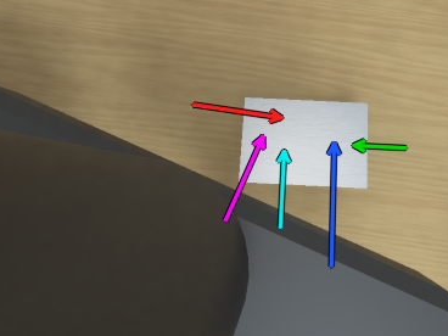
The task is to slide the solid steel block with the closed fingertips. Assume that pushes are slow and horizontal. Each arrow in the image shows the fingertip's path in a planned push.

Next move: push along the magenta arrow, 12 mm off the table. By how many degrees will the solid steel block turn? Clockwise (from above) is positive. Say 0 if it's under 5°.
26

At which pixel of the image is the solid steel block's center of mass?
(303, 144)

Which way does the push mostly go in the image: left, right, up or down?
up
